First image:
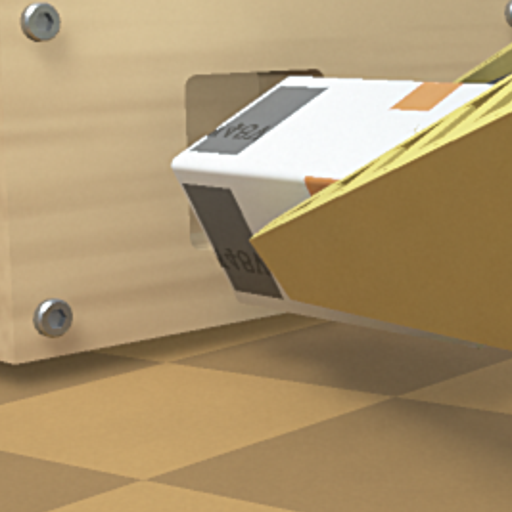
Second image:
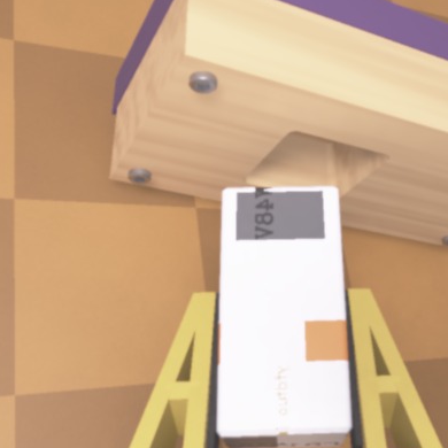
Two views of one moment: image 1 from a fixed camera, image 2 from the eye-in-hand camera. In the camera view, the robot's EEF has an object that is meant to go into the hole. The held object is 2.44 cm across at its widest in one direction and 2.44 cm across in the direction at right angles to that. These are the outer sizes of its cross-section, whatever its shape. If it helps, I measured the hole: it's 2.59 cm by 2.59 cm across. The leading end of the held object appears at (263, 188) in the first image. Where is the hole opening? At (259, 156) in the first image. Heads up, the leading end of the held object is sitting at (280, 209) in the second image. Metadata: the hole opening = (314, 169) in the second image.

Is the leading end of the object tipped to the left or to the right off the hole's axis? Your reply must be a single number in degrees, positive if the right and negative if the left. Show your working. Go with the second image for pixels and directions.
Leading end at (280, 209)
30 mm back along its center line: (283, 341)
If it were straight, that would be at (283, 341)
The difference has a component of 0.3 px to the left
At about 4.87 px/mm, that's 0.3 / 4.87 = 0.1 mm
Its back end leans asin(0.1 / 30) = 0° that way
=> 0
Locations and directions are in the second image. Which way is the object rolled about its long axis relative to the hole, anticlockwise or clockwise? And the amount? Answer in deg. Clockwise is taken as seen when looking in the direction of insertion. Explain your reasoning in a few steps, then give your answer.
Across its leading end, its midline runs from (230, 210) to (331, 208)
Matched to the hole, that would run from (234, 200) to (324, 218)
So it's rolled about 27° anticlockwise
=> 27 deg anticlockwise
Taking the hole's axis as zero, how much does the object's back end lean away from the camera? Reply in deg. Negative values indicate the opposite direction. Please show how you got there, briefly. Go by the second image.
Leading end at (280, 209)
30 mm back along its center line: (283, 341)
If it were straight, that would be at (283, 341)
The difference has a component of 0.3 px further from the camera
At about 1.28 px/mm, that's 0.3 / 1.28 = 0.2 mm
Its back end leans asin(0.2 / 30) = 0° that way
=> 0
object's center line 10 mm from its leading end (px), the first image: (308, 193)
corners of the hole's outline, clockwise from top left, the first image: (184, 75), (324, 68), (329, 231), (190, 252)
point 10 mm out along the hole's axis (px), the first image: (301, 160)
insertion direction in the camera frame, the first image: [-0.75, -0.04, 0.66]
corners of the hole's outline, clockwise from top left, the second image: (291, 129), (392, 156), (334, 202), (241, 181)
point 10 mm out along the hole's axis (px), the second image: (316, 208)
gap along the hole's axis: 10.4 mm
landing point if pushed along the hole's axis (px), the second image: (280, 169)
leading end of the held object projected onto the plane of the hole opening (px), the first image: (220, 184)
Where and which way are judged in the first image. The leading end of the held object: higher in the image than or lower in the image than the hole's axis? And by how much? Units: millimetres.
4.6 mm lower
